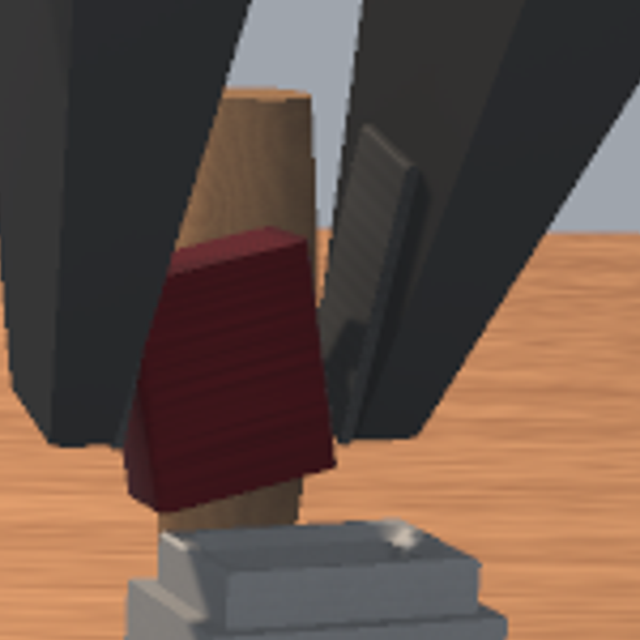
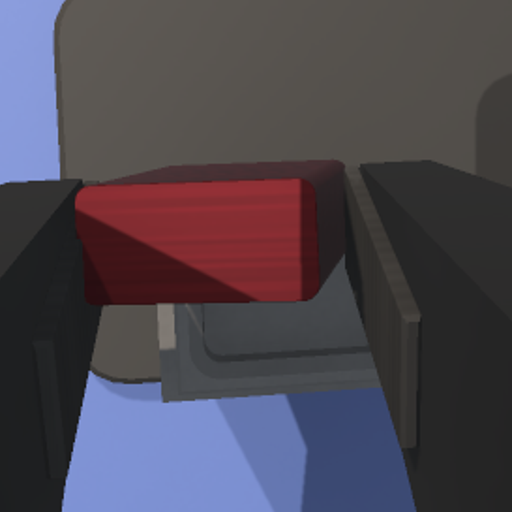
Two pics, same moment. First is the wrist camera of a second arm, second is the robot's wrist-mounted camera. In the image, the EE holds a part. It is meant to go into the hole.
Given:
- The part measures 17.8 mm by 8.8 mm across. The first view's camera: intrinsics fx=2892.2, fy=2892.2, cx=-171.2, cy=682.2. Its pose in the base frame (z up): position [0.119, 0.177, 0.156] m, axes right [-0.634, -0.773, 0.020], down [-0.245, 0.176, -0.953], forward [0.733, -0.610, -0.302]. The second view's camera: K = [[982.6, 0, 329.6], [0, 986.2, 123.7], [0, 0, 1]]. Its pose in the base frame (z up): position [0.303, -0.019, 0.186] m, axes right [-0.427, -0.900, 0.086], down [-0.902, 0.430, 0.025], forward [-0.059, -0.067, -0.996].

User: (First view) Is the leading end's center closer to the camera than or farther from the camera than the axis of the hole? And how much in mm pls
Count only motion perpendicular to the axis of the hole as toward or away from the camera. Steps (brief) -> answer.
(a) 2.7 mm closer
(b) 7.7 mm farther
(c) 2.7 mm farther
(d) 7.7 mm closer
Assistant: The first view: leading end at (232, 480), hole at (318, 544)
The second view: leading end at (254, 209), hole at (298, 310)
Let g be the gap along the axis, d the offset away from the first view's camera, and s the offset to the right in the first view
s ≈ -8.1 mm
In the first view it looks 5.3 mm out along the axis: 0.97 g + 0.25 d = 5.3
In the second view it looks -10.0 mm out along the axis: 0.22 g - 0.78 d + 0.59 s = -10.0
Solving: g = 3.5 mm, d = 7.7 mm
=> b
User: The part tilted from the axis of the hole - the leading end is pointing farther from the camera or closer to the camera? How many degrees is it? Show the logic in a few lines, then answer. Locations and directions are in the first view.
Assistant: If it were straight, the part would be seen about 77° from end-on
It's seen about 72° from end-on
Its tail end leans 77 - 72 = 5° closer to the camera, so its leading end points farther from the camera
=> farther, 5°
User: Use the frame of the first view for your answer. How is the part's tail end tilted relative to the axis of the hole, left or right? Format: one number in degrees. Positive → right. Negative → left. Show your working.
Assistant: Leading end at (232, 480)
20 mm back along its center line: (202, 268)
If it were straight, that would be at (246, 262)
The difference has a component of 42.8 px left
At about 11.3 px/mm, that's 42.8 / 11.3 = 3.8 mm
Its tail end leans asin(3.8 / 20) = 11° that way, so its leading end points right
=> -11
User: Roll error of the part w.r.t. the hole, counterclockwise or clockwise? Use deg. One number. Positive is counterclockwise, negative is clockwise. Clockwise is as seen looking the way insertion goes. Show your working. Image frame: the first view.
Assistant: Across its leading end, its midline runs from (142, 505) to (320, 456)
Matched to the hole, that would run from (142, 505) to (320, 456)
So it's rolled about 0°
=> 0
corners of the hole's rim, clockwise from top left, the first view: (198, 536), (388, 525), (440, 552), (244, 564)
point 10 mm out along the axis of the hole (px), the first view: (326, 434)
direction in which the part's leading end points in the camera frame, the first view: [0.18, 0.92, 0.34]
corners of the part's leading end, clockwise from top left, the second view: (159, 165), (346, 158), (351, 254), (163, 259)
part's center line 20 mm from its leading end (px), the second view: (199, 240)
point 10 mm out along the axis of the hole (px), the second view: (304, 335)
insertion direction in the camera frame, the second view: [-0.09, -0.03, 1.00]
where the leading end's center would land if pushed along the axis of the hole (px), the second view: (253, 205)
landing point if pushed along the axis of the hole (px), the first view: (229, 518)
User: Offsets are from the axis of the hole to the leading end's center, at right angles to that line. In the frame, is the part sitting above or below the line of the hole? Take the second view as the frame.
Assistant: Above
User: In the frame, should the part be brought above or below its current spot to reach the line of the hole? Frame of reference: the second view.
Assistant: Below
